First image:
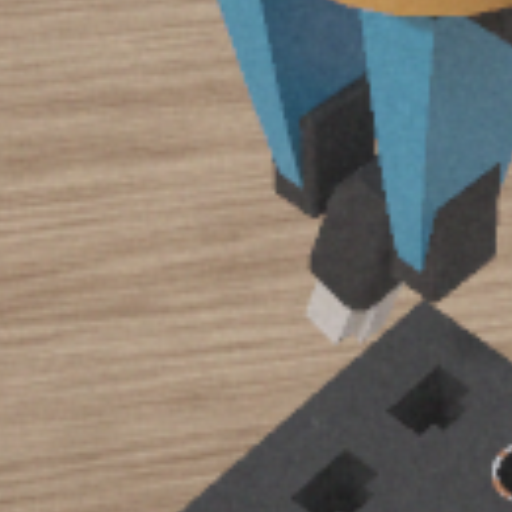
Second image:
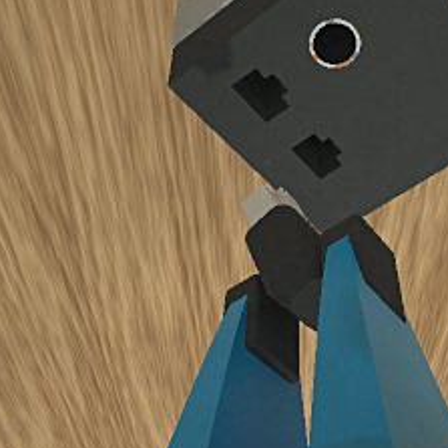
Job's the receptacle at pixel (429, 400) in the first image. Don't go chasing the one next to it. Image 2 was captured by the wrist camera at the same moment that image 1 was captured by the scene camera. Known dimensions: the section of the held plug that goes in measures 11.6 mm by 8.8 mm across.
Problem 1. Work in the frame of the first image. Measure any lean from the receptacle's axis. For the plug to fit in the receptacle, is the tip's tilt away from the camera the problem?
Yes
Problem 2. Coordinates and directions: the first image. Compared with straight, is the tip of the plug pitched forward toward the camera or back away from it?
The tip is pitched back away from the camera.
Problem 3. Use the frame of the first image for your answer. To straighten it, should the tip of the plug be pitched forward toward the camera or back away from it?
The tip should be pitched forward toward the camera.
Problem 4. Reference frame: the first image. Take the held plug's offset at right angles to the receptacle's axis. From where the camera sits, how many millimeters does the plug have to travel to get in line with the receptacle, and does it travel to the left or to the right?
11 mm, to the right
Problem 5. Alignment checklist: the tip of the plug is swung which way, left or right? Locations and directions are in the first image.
left
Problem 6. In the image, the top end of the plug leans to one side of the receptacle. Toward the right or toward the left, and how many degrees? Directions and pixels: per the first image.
Toward the right, 15°
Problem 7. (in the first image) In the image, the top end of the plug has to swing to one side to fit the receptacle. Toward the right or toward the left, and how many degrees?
Toward the left, 15°
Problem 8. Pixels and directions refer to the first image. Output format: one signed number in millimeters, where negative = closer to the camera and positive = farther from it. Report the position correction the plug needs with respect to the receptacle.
2
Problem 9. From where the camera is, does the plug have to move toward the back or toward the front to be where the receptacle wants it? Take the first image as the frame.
back
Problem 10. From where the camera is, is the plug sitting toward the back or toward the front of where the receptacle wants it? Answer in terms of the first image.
front
